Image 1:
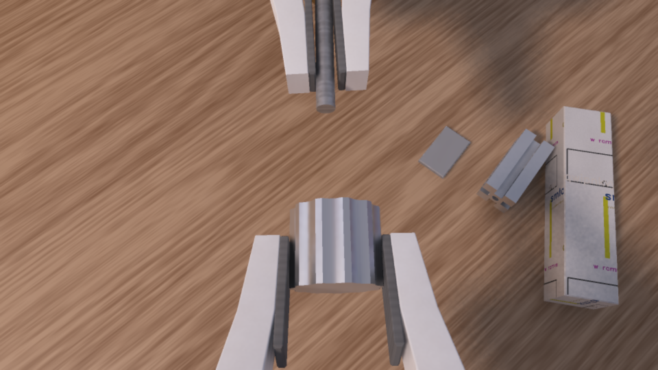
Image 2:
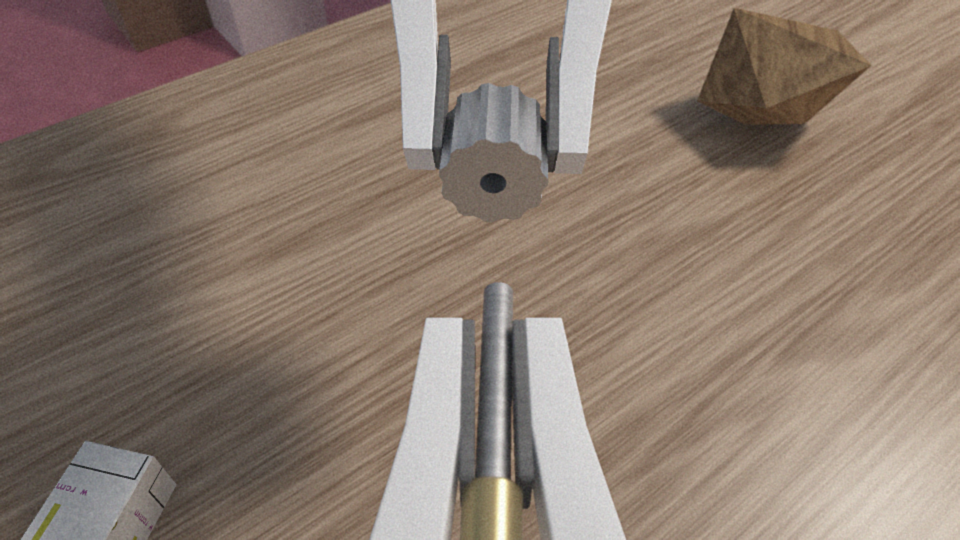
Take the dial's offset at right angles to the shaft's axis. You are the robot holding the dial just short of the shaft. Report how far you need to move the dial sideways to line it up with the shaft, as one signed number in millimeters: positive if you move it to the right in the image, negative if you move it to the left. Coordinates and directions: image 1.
-1.7 mm
